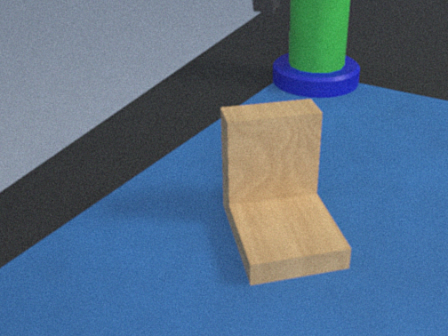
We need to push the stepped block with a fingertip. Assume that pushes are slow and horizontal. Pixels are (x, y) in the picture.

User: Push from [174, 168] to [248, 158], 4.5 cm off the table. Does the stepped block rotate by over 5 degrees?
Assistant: Yes.
